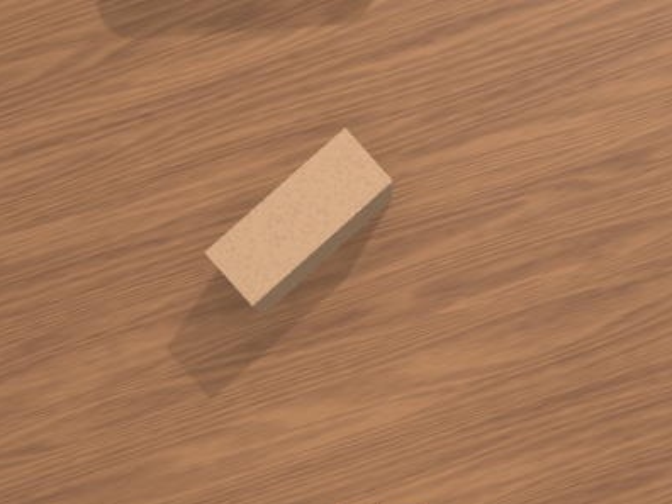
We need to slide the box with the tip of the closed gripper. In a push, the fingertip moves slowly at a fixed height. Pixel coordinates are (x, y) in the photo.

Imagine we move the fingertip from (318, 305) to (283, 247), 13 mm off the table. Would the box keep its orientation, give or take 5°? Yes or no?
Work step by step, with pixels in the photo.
In the photo, it goes mostly up.
The center of mass is at (302, 225).
The push's line passes left of the center of mass.
Pushing up, left of the center of mass, turns it clockwise.
Answer: No
